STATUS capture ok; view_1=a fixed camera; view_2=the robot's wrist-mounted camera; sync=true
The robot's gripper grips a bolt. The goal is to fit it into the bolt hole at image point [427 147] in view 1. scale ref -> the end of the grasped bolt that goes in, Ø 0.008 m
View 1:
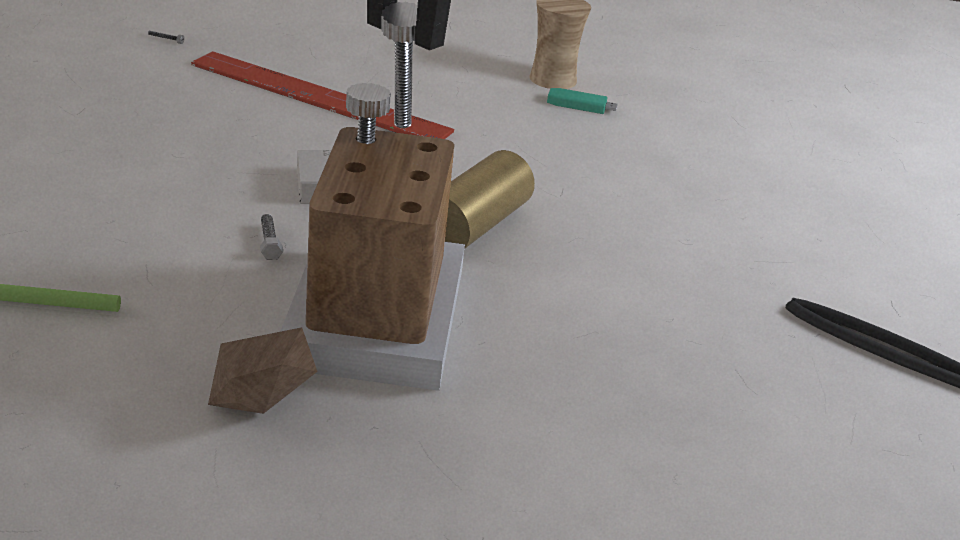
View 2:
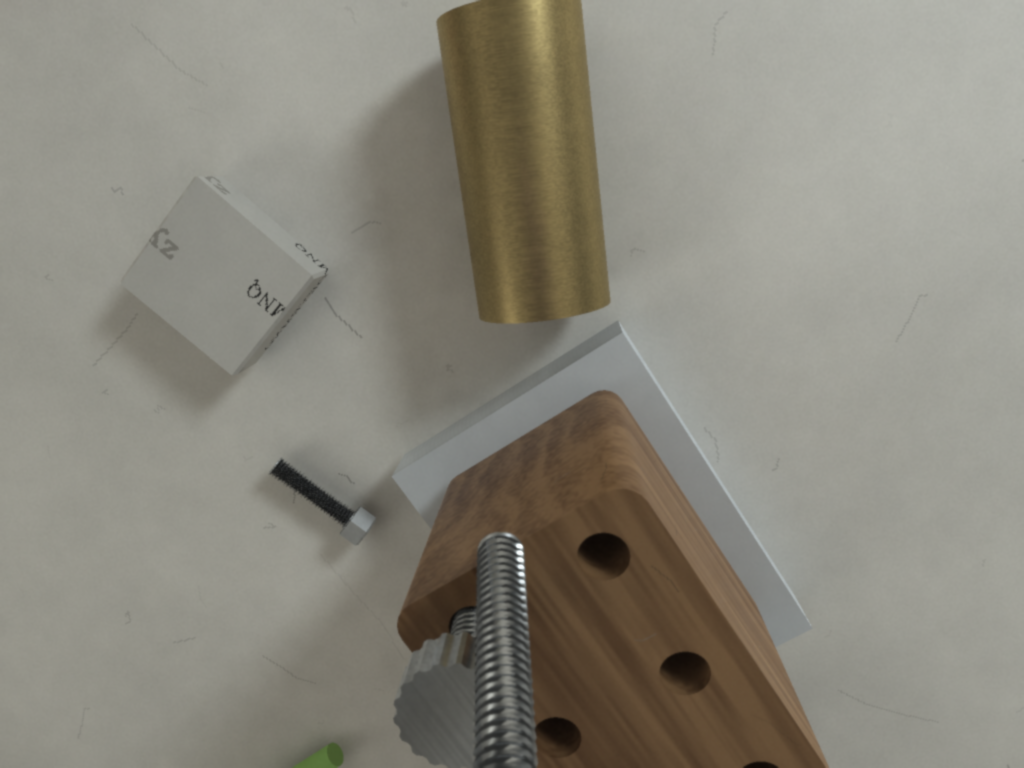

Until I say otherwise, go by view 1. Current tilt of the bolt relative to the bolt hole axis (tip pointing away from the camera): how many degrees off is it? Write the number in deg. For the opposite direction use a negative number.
+12

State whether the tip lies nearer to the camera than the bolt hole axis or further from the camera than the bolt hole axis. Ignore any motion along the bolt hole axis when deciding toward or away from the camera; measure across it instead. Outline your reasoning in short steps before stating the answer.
View 1: tip at [402, 123], bolt hole at [427, 147]
View 2: tip at [500, 549], bolt hole at [603, 556]
Let g be the gap along the axis, d the offset away from view 1's camera, and s the offset to the right in view 1
s ≈ -11.7 mm
In view 1 it looks 9.5 mm out along the axis: 0.89 g + 0.45 d + 0.01 s = 9.5
In view 2 it looks -2.5 mm out along the axis: 0.49 g - 0.74 d - 0.47 s = -2.5
Solving: g = 4.0 mm, d = 13.5 mm
So: further

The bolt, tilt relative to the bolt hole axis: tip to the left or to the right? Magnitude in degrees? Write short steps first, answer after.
Tip at [402, 123]
50 mm back along its center line: [404, 29]
If it were straight, that would be at [410, 18]
The difference has a component of 5.4 px to the left
At about 2.36 px/mm, that's 5.4 / 2.36 = 2.3 mm
Its back end leans asin(2.3 / 50) = 3° that way, so its tip points to the right
So: right, 3°

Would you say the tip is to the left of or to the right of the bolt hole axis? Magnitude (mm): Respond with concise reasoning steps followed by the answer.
Tip at [402, 123], bolt hole at [427, 147]
Gap along the axis ≈ 3.9 mm
Pushed straight in, it lands at [402, 131]
Its miss has a component of 26.1 px to the left
Scale that way ≈ 2.24 px/mm
Offset = 26.1 / 2.24 = 11.7 mm
So: left, 11.7 mm
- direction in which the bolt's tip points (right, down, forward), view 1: [-0.05, 0.71, 0.70]
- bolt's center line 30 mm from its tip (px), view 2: [503, 698]
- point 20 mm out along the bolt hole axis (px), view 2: [610, 624]
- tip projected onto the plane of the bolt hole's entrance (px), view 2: [502, 538]

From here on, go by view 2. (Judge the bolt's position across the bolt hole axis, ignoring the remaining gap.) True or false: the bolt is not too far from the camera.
True

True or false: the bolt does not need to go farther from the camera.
False
